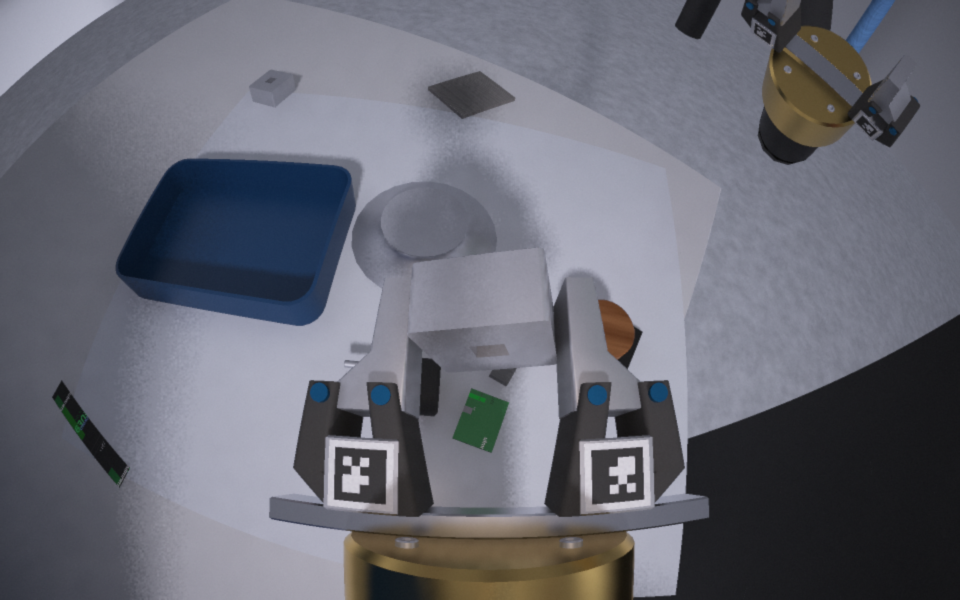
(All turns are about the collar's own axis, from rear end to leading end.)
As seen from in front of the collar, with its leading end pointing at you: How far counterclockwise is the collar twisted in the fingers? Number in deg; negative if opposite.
-12
